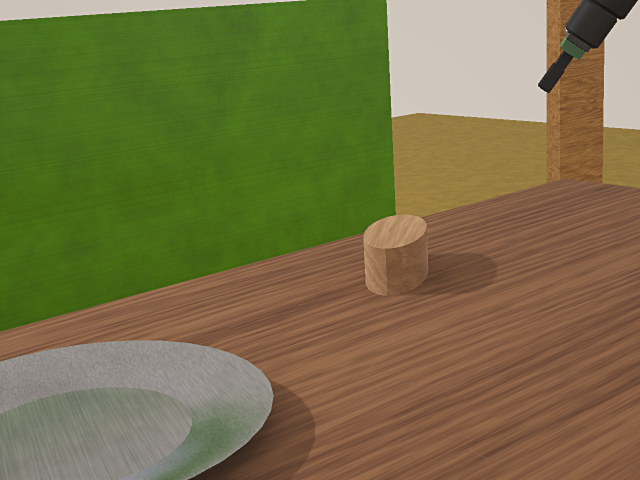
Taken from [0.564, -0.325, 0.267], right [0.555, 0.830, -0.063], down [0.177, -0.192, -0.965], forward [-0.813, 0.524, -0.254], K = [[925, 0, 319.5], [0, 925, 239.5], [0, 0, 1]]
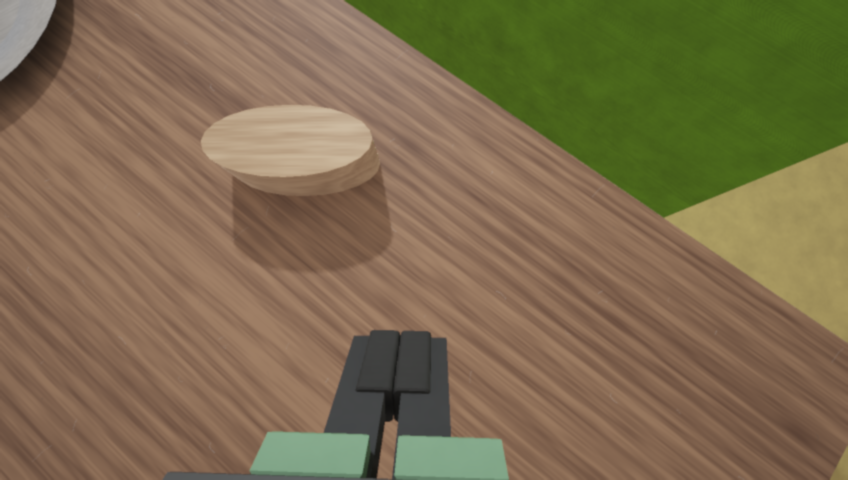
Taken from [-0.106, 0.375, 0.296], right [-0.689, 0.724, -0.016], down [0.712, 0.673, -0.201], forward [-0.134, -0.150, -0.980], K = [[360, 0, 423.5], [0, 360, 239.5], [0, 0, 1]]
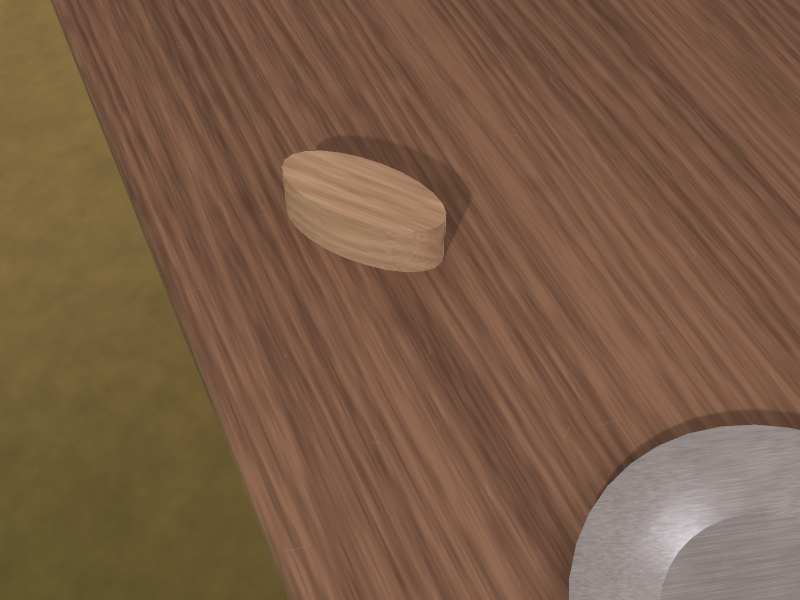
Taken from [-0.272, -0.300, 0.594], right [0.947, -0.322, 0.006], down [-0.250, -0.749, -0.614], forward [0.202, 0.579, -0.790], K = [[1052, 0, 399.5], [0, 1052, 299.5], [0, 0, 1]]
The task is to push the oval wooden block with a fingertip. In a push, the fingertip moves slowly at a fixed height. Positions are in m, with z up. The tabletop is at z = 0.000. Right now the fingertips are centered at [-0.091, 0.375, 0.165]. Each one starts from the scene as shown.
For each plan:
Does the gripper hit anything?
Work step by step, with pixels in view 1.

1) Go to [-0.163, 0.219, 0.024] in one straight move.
Path of the gripper's tip: [543, 88] to [382, 241]
Height above the table: 0.165 m to 0.024 m
After 0.185 m, a finger hits the oval wooden block at [414, 218].
Answer: Yes.

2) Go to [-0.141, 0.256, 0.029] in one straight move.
Path of the gripper's tip: [543, 88] to [423, 233]
Height above the table: 0.165 m to 0.029 m
After 0.177 m, a finger hits the oval wooden block at [425, 225].
Answer: Yes.

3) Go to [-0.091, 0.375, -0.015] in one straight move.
Path of the gripper's tip: [543, 88] to [543, 261]
Height above the table: 0.165 m to -0.015 m
After 0.162 m, a finger hits the table at [548, 247].
Answer: Yes.
